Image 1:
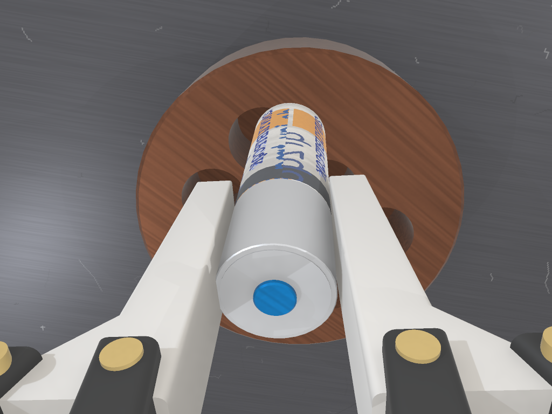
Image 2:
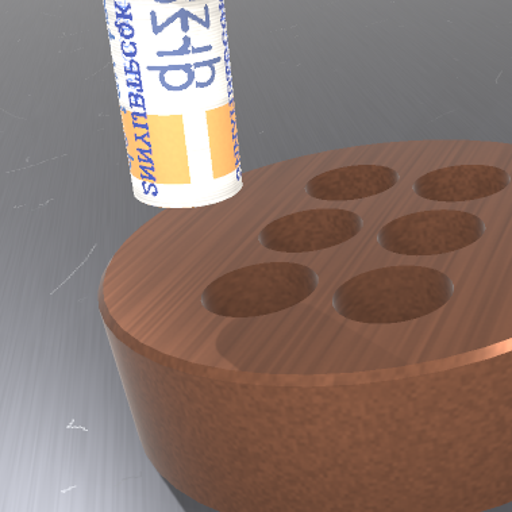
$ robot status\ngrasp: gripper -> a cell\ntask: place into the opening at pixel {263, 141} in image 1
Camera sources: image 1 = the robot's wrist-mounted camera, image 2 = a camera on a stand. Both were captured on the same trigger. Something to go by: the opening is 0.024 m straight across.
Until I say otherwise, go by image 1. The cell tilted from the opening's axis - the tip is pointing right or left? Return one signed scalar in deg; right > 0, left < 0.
+1
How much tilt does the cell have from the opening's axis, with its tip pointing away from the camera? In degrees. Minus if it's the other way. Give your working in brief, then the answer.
Tip at (289, 136)
50 mm back along its center line: (281, 230)
If it were straight, that would be at (289, 209)
The difference has a component of 22.1 px away from the camera
At about 4.4 px/mm, that's 22.1 / 4.4 = 5.0 mm
Its tail end leans asin(5.0 / 50) = 6° that way, so its tip points toward the camera
Answer: -6
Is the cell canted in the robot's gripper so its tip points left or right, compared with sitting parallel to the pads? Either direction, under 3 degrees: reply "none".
none
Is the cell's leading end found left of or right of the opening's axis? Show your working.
Tip at (289, 136), opening at (263, 141)
Gap along the axis ≈ 20.7 mm
Pushed straight in, it lands at (289, 119)
Its miss has a component of 24.4 px right
Scale that way ≈ 2.94 px/mm
Offset = 24.4 / 2.94 = 8.3 mm
Answer: Right
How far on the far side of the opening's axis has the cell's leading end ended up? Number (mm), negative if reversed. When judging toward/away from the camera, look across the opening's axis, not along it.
-8.9
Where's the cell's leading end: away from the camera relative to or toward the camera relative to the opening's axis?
Toward
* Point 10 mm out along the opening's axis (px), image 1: (261, 151)
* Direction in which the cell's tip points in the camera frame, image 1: [0.06, -0.51, 0.86]
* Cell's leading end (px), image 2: (188, 189)
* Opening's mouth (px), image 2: (259, 288)
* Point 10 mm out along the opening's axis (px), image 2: (250, 243)
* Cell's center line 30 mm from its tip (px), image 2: (168, 35)
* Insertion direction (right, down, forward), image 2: [0.10, 0.86, 0.49]
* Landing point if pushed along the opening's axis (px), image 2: (211, 282)
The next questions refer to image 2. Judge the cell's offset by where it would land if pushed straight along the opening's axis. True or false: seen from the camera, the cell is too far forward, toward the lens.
False
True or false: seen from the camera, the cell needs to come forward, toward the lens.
True
